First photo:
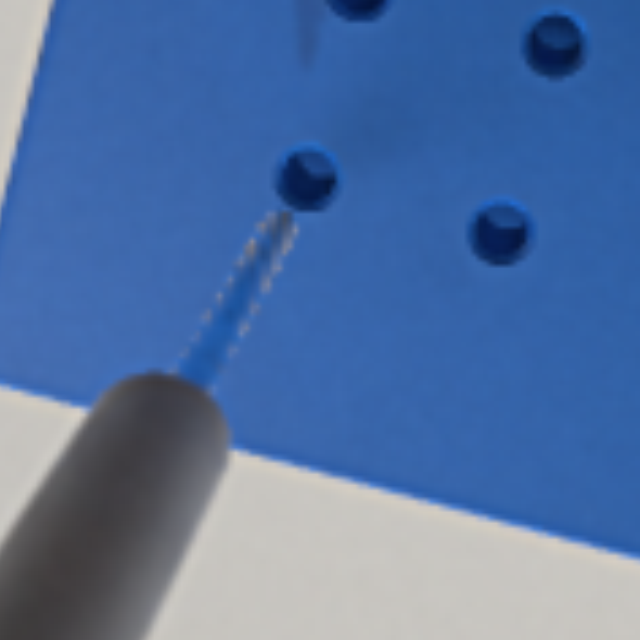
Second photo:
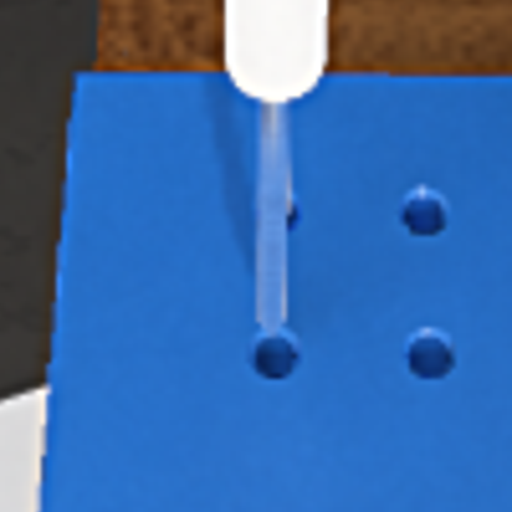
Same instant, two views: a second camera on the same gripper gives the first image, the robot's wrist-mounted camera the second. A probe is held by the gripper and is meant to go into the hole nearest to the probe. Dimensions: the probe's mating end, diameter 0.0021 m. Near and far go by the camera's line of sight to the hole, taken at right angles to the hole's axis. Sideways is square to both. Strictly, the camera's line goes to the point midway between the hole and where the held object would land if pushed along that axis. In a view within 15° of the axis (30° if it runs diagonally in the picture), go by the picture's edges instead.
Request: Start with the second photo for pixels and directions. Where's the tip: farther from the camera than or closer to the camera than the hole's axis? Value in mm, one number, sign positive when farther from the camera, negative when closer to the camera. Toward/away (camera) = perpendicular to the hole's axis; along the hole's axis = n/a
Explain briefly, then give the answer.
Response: The second photo: tip at (271, 335), hole at (274, 352)
The first photo: tip at (287, 214), hole at (308, 178)
Let g be the gap along the axis, d the offset away from the second photo's camera, and s the offset to the right in the second photo
s ≈ -0.3 mm
In the second photo it looks 1.2 mm out along the axis: 0.43 g + 0.9 d = 1.2
In the first photo it looks 2.4 mm out along the axis: 0.27 g - 0.93 d - 0.26 s = 2.4
Solving: g = 5.0 mm, d = -1.0 mm
So: -1.0

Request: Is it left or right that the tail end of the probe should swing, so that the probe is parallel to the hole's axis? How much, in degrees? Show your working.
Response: Tip at (271, 335)
30 mm back along its center line: (274, 131)
If it were straight, that would be at (272, 129)
The difference has a component of 1.8 px right
At about 14.8 px/mm, that's 1.8 / 14.8 = 0.1 mm
Its tail end leans asin(0.1 / 30) = 0° that way
So: 0°
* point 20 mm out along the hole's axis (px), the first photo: (256, 265)
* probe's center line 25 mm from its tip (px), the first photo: (214, 342)
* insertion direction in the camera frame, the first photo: [0.00, -0.17, 0.98]
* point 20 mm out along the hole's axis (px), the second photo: (275, 225)
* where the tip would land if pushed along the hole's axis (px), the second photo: (271, 365)
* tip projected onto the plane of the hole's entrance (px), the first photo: (299, 193)
